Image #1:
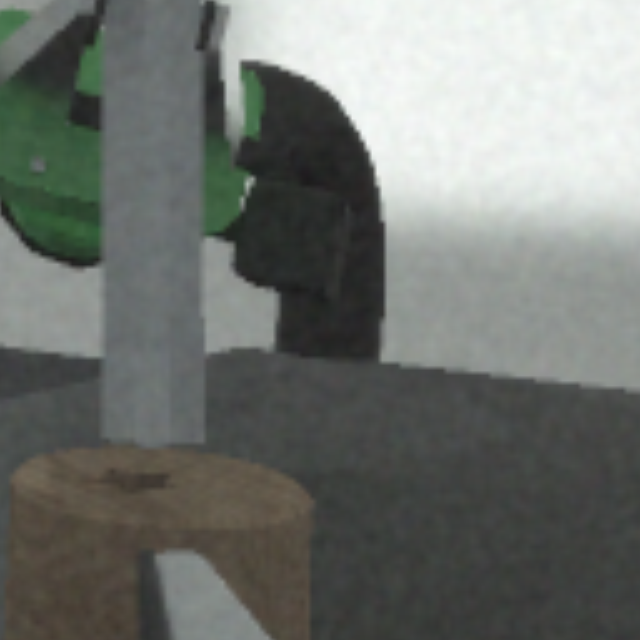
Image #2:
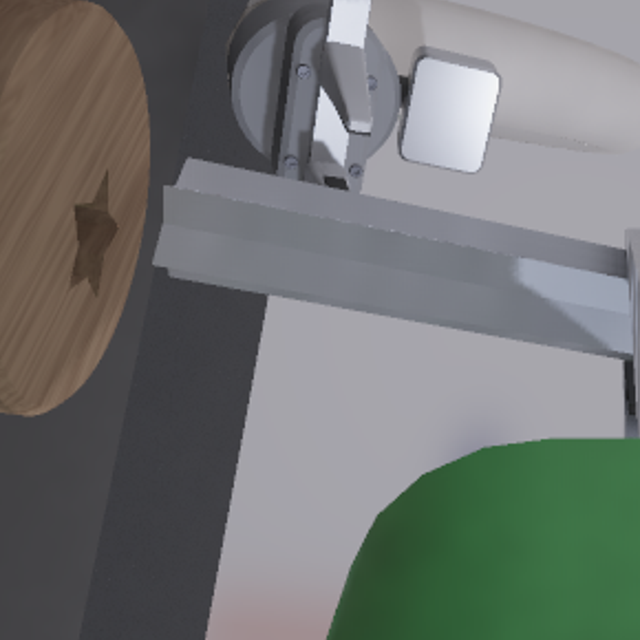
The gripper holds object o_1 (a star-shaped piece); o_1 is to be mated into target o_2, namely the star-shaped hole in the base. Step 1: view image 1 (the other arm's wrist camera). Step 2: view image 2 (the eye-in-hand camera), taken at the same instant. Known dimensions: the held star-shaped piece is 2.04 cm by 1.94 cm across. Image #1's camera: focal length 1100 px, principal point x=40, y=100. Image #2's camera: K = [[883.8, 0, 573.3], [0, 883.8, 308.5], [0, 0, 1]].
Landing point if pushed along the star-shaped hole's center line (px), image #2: x=108, y=209
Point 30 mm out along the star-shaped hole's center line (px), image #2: x=291, y=269
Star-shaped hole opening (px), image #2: x=94, y=238
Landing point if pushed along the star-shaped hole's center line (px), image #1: x=152, y=489

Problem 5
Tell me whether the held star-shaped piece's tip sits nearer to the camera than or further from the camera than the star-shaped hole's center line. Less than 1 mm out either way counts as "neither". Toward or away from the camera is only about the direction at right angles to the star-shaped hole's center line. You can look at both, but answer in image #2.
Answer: Further

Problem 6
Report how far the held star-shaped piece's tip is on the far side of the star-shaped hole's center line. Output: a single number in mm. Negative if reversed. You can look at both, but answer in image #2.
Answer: 4.5
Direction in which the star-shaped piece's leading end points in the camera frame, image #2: [-0.96, -0.19, -0.20]
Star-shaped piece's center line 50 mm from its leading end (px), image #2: x=473, y=278
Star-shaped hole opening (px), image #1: x=135, y=481
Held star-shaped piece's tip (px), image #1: x=154, y=438
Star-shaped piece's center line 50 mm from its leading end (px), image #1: x=153, y=184
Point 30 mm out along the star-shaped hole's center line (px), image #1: x=141, y=330
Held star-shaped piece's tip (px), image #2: x=173, y=219

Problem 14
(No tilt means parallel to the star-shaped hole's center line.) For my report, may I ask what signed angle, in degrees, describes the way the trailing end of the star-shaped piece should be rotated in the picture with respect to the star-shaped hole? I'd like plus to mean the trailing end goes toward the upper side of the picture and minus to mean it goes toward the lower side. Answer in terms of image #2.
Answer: +2°
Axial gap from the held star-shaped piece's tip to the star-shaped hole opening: 9.9 mm
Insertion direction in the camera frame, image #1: [-0.04, 0.99, -0.10]

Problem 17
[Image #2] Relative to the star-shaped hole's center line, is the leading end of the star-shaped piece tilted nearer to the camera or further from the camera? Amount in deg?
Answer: Nearer, 1°

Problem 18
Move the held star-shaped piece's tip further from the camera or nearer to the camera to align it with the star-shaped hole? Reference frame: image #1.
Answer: Further

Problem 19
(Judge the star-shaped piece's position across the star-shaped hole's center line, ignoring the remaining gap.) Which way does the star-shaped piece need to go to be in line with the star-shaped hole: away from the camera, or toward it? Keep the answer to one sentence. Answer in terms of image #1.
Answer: It needs to go away from the camera.
